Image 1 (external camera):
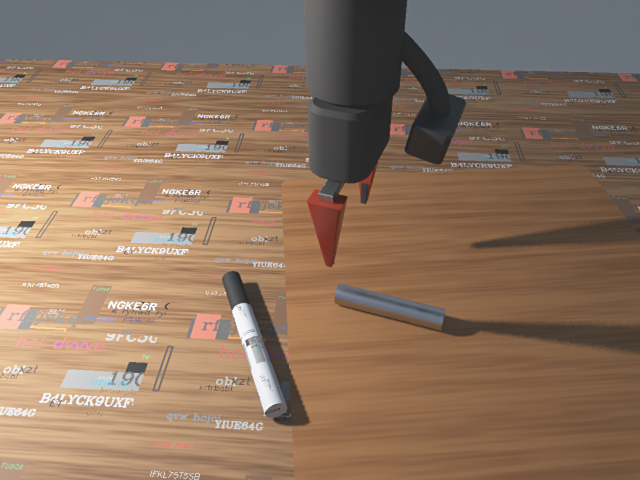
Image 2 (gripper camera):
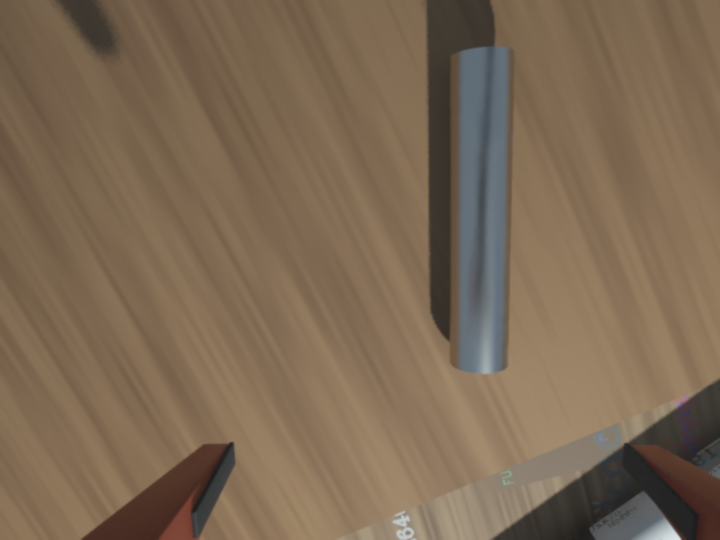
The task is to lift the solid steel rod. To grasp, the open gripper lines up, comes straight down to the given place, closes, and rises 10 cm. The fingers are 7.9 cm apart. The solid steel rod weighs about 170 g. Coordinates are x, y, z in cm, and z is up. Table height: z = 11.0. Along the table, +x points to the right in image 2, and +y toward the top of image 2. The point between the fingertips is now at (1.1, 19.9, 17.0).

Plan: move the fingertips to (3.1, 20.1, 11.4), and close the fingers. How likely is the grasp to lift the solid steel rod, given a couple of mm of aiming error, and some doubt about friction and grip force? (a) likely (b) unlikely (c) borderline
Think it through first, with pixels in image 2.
Open fingertips: (348, 352) and (597, 351)
Their height above the table: 0.4 cm
Way in: clear.
The fingers overlap it by 1.3 cm from their tips.
Width at the pads: 1.7 cm
Once gripped, the pads press on it head-on.
Weight: about 170 g
Center of mass: (479, 218), 4.4 cm horizontally from the middle of where it's gripped
The pads can hold that.
Answer: a
